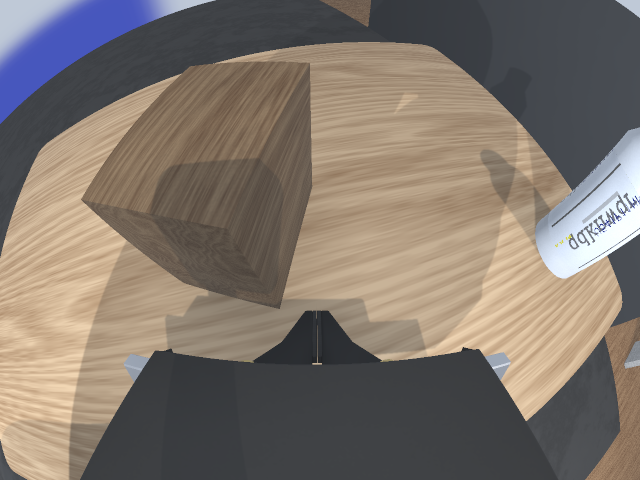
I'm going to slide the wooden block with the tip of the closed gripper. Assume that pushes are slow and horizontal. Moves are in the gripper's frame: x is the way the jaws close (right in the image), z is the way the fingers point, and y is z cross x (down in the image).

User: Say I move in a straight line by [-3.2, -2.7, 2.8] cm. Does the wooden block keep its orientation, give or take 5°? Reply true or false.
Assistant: false

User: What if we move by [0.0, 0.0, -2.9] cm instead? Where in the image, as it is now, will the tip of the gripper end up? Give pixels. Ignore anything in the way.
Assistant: [317, 360]
